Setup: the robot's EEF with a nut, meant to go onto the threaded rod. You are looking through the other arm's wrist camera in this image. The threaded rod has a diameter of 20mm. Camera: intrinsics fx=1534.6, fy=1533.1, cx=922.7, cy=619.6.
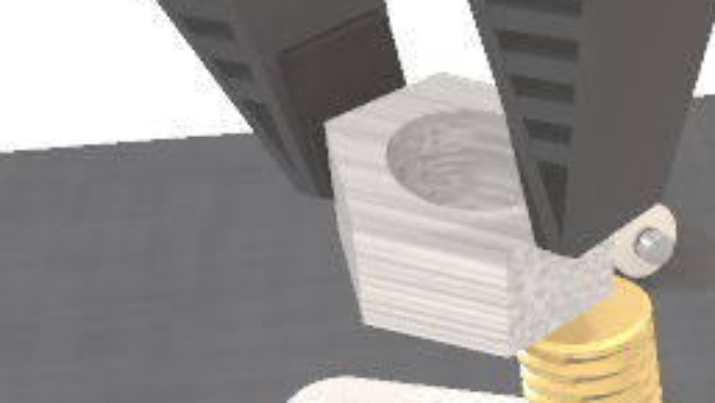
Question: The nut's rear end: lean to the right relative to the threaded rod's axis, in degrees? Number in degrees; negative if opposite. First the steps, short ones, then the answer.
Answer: Leading end at [476, 264]
10 mm back along its center line: [473, 203]
If it were straight, that would be at [463, 196]
The difference has a component of 9.4 px to the right
At about 7.99 px/mm, that's 9.4 / 7.99 = 1.2 mm
Its rear end leans asin(1.2 / 10) = 7° that way, so its leading end points to the left
Final answer: +7
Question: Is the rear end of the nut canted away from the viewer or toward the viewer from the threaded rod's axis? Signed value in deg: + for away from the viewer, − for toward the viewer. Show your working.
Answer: If it were straight, the nut would be seen about 59° from end-on
It's seen about 50° from end-on
Its rear end leans 59 - 50 = 9° toward the viewer, so its leading end points away from the viewer
Final answer: -9
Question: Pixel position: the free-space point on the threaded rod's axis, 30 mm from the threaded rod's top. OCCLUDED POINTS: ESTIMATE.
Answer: [550, 101]
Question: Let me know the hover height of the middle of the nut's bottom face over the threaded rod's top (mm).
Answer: 7.6 mm
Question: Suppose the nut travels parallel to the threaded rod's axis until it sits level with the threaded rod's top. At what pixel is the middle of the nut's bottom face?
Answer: [485, 312]
